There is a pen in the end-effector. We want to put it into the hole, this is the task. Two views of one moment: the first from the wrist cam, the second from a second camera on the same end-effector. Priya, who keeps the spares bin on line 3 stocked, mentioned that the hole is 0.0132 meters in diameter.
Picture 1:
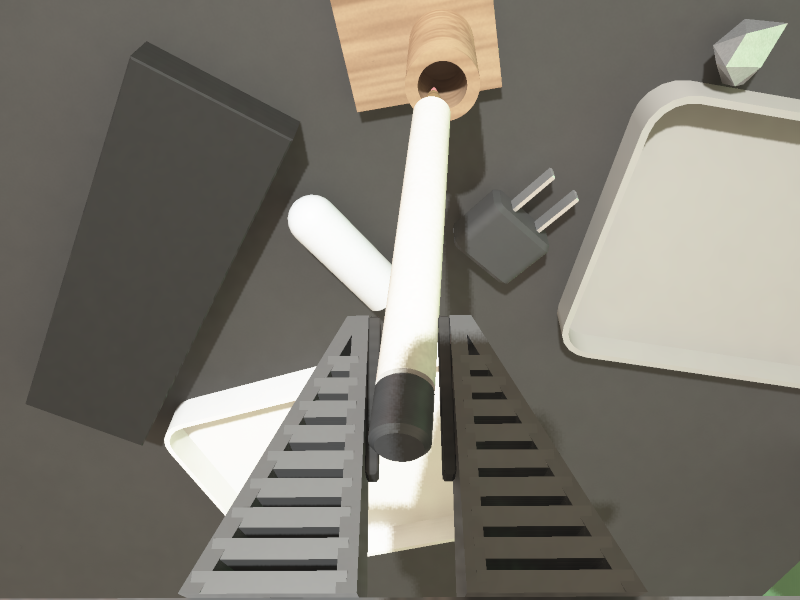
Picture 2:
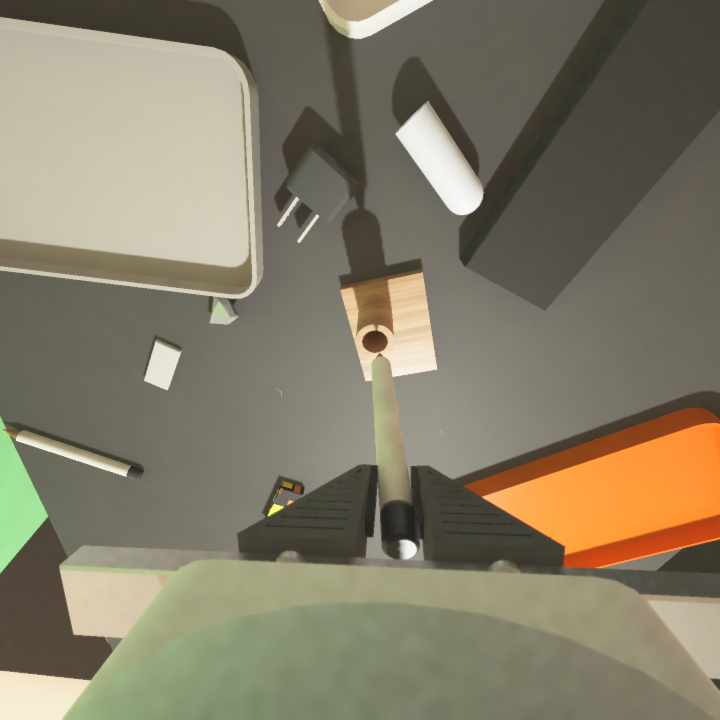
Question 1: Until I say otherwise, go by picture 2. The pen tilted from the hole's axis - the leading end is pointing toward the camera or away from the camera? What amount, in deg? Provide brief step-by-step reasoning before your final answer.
If it were straight, the pen would be seen about 32° from end-on
It's seen about 25° from end-on
Its rear end leans 32 - 25 = 7° toward the camera, so its leading end points away from the camera
Answer: away, 7 degrees
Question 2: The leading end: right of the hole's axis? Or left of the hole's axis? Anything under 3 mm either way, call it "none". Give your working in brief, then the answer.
Leading end at (379, 353), hole at (374, 341)
Gap along the axis ≈ 8.0 mm
Pushed straight in, it lands at (379, 345)
Its miss has a component of 4.5 px right
Scale that way ≈ 1.95 px/mm
Offset = 4.5 / 1.95 = 2.3 mm
Answer: none
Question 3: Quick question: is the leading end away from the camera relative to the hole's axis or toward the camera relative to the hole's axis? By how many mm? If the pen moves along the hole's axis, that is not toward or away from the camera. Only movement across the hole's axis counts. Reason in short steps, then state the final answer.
Picture 2: leading end at (379, 353), hole at (374, 341)
Picture 1: leading end at (434, 89), hole at (442, 85)
Let g be the gap along the axis, d the offset away from picture 2's camera, and s the offset to the right in picture 2
s ≈ 2.3 mm
In picture 2 it looks 5.7 mm out along the axis: 0.5 g + 0.87 d - 0.01 s = 5.7
In picture 1 it looks 0.7 mm out along the axis: 0.34 g - 0.94 d - 0.07 s = 0.7
Solving: g = 8.0 mm, d = 2.0 mm
Answer: away, 2.0 mm
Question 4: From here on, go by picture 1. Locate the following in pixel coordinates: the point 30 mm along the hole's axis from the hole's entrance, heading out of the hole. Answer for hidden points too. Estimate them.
(443, 132)
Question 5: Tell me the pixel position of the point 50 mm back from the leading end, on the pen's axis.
(422, 204)
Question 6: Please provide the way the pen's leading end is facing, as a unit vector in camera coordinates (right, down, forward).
[0.08, -0.69, 0.72]
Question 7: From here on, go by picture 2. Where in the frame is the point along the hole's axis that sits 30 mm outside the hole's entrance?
(374, 375)
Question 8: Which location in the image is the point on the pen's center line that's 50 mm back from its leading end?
(385, 410)
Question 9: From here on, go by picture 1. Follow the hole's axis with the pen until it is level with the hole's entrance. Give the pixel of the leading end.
(434, 78)
